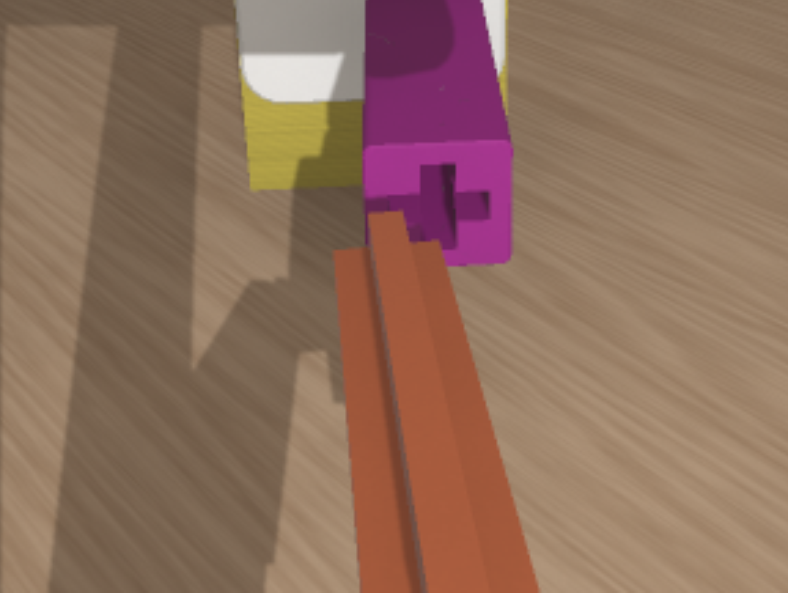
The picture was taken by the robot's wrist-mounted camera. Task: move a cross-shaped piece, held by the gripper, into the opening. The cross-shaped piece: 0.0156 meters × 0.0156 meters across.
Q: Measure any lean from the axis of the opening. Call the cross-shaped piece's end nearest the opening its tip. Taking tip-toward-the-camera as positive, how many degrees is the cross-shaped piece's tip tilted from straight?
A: -10 degrees
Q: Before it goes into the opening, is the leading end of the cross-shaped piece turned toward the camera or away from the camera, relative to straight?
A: away
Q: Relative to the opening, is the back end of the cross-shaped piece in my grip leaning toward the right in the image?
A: Yes
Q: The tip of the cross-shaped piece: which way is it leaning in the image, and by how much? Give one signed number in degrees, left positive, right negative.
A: 5°
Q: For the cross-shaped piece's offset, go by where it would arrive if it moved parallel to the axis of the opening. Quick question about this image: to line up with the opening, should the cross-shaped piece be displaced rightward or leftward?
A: It should be displaced rightward.
